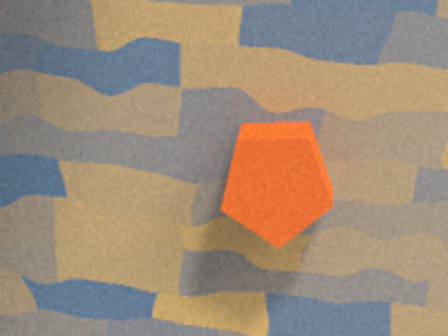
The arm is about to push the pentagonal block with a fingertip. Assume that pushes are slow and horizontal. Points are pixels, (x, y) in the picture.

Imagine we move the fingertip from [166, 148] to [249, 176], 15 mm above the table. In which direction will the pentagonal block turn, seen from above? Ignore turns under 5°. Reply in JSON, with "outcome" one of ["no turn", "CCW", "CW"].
{"outcome": "no turn"}
